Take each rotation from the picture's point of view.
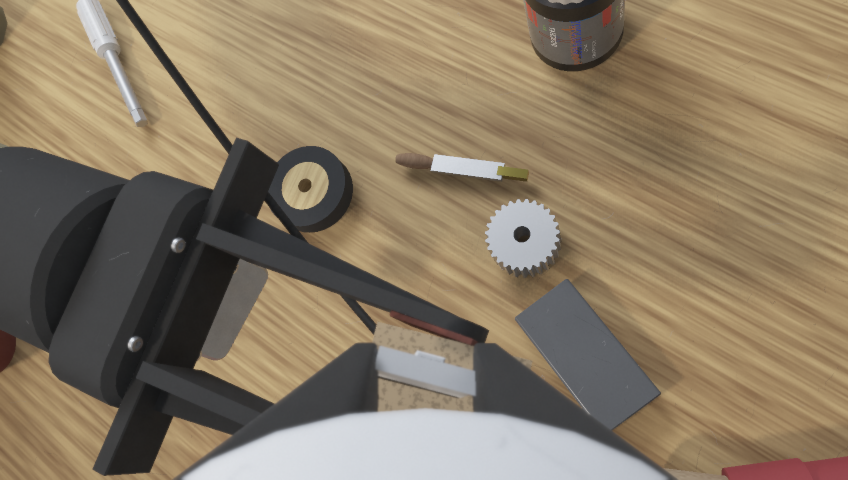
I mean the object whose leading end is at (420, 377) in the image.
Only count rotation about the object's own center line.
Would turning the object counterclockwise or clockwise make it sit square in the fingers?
counterclockwise
